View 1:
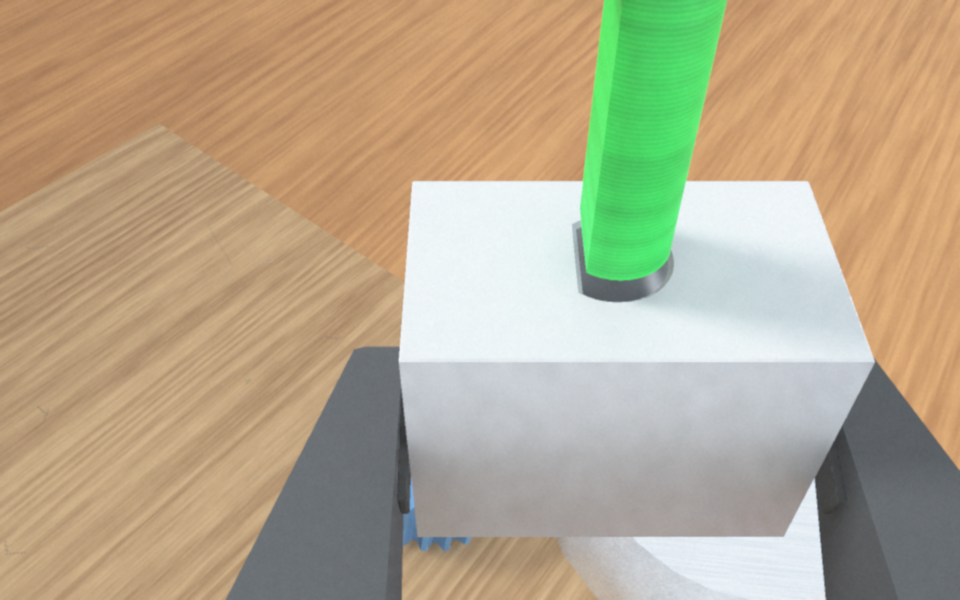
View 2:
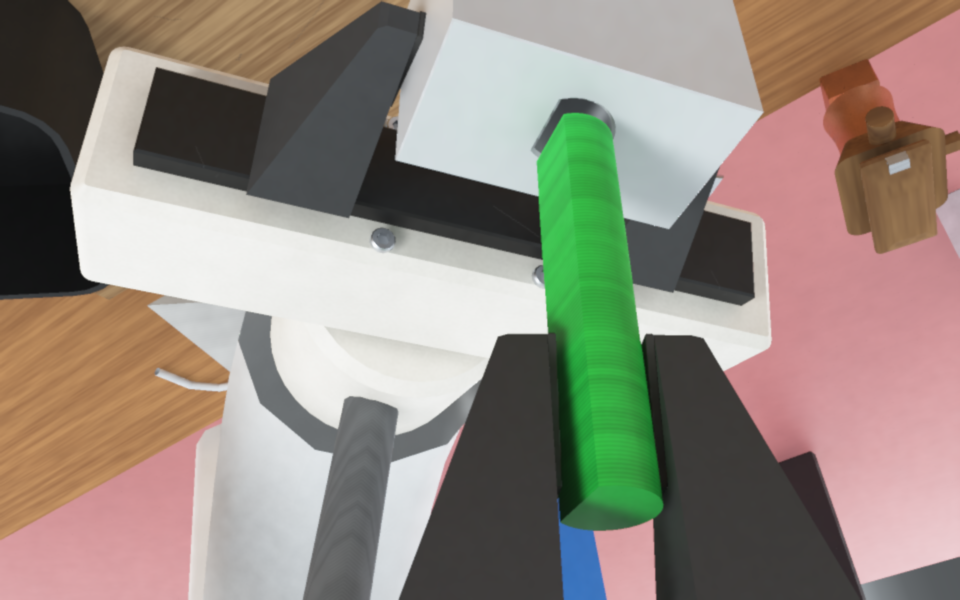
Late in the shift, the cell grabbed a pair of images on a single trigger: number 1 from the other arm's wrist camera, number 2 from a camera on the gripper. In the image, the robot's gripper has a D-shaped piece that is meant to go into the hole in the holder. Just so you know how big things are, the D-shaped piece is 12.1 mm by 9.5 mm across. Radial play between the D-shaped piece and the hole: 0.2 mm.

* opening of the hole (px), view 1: [612, 257]
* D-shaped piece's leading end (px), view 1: [614, 239]
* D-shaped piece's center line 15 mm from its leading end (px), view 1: [632, 127]
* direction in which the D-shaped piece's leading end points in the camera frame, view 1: [-0.01, 0.67, 0.74]
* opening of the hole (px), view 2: [569, 132]
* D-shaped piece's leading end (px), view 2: [571, 144]
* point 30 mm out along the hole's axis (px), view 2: [584, 295]
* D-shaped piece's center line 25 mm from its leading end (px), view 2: [584, 280]
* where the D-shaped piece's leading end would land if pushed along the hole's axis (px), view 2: [570, 132]
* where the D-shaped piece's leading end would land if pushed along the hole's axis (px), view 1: [612, 256]

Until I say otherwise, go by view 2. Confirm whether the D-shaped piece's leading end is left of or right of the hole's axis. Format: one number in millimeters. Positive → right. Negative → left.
0

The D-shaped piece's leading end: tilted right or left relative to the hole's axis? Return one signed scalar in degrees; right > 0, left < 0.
0
